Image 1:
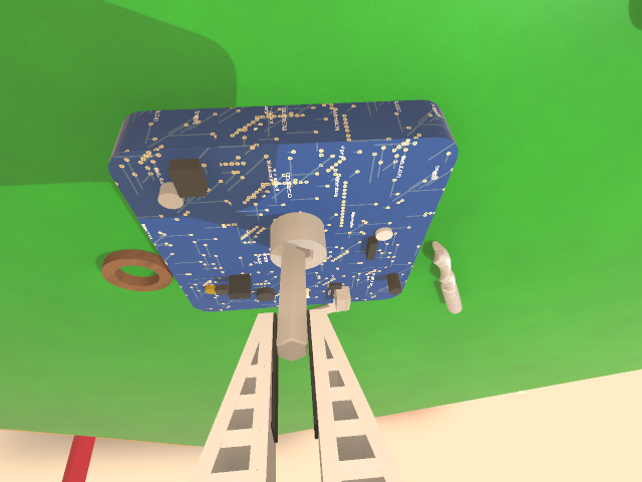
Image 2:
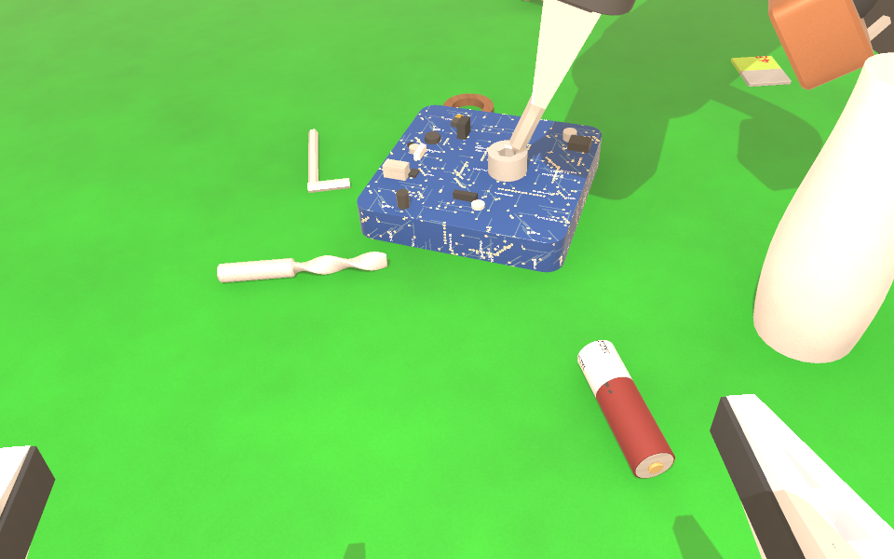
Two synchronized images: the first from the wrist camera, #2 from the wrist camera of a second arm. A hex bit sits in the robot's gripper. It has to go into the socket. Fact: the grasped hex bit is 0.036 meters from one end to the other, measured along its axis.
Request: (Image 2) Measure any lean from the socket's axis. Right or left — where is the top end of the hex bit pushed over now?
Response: It is pushed over to the right.
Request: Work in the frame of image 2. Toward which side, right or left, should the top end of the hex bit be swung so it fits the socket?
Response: left
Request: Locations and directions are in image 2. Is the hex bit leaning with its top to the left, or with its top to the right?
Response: Top to the right
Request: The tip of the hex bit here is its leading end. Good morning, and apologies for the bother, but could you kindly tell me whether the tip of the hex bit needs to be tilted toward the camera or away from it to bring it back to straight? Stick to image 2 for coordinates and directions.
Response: Toward
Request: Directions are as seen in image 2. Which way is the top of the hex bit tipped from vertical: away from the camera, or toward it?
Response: toward
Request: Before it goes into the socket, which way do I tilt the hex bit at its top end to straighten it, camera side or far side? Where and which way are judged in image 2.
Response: Far side
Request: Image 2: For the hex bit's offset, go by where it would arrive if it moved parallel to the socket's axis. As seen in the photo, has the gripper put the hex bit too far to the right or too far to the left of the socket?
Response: It has put it too far to the right.
